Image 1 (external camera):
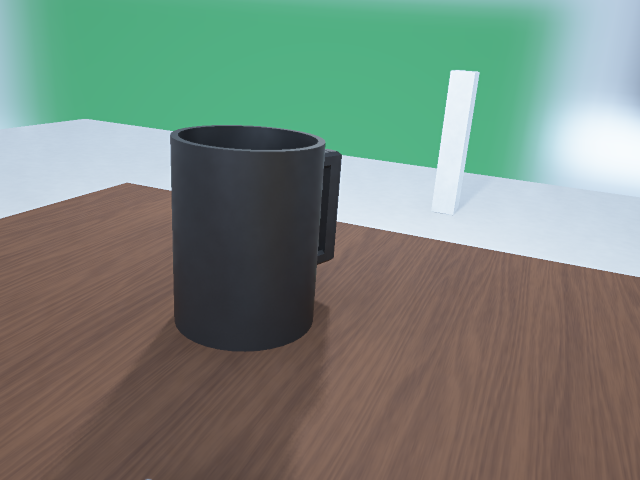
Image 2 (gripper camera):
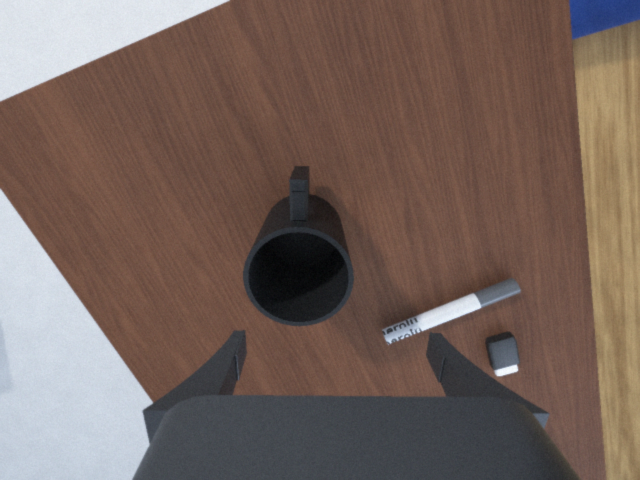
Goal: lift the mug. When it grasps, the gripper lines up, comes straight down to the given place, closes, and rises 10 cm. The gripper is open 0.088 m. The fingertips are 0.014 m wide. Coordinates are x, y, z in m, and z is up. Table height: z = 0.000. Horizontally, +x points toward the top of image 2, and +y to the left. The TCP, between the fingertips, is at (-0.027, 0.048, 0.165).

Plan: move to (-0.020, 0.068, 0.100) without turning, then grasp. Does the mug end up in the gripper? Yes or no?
No
